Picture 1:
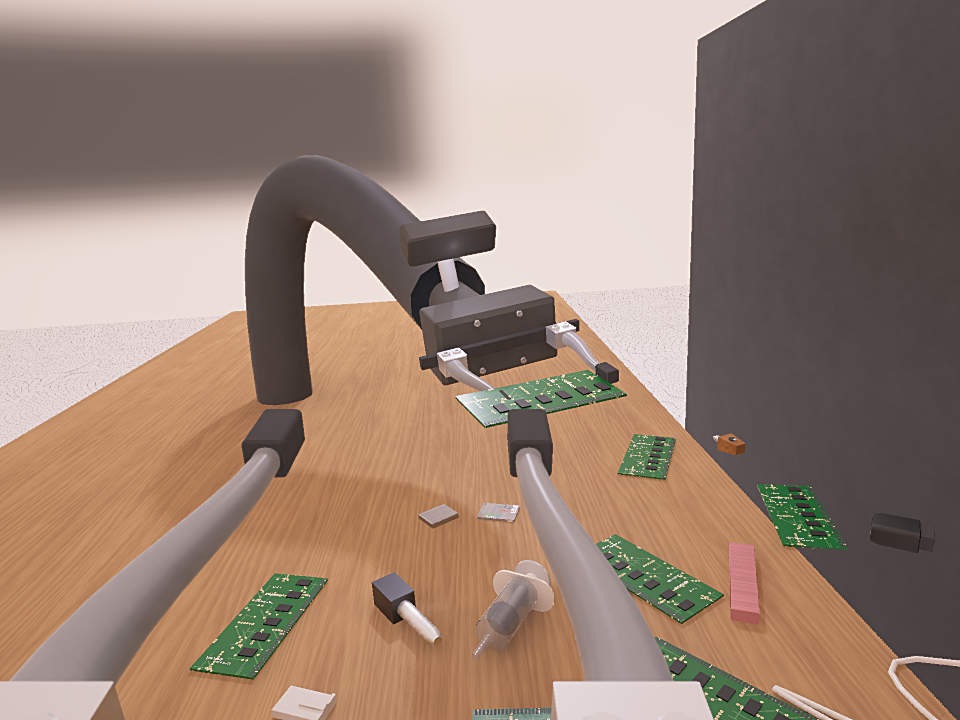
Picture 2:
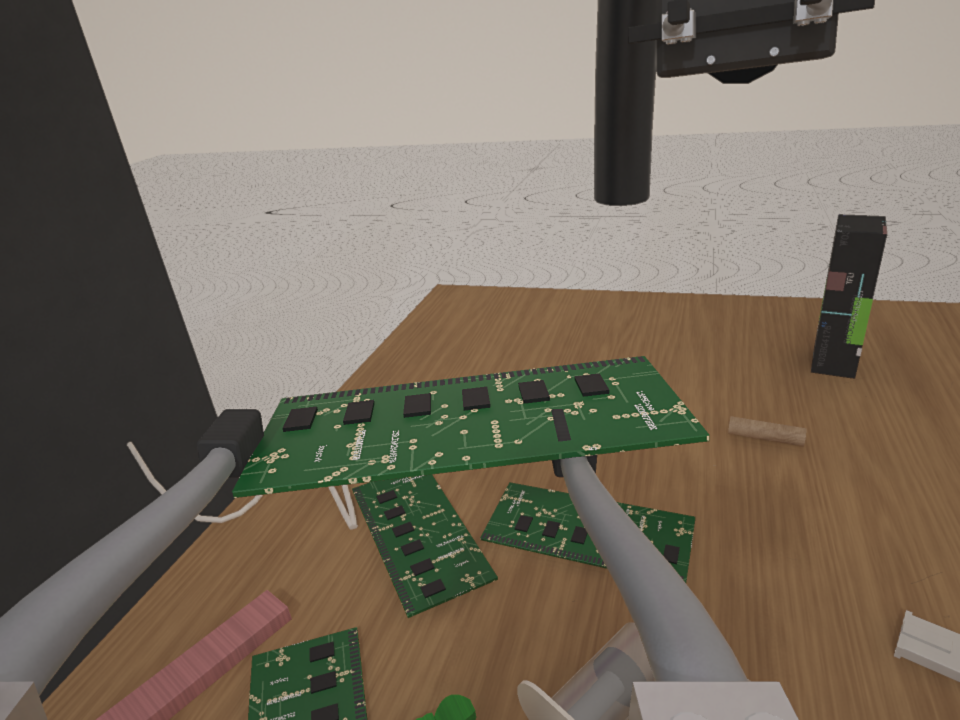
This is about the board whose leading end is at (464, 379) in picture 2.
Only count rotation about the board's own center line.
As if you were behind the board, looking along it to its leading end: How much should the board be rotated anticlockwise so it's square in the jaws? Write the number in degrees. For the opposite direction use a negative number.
-6

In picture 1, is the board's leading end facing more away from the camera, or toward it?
toward

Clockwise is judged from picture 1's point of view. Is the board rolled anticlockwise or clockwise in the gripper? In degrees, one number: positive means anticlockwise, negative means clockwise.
-6

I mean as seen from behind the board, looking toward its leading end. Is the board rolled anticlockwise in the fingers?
yes
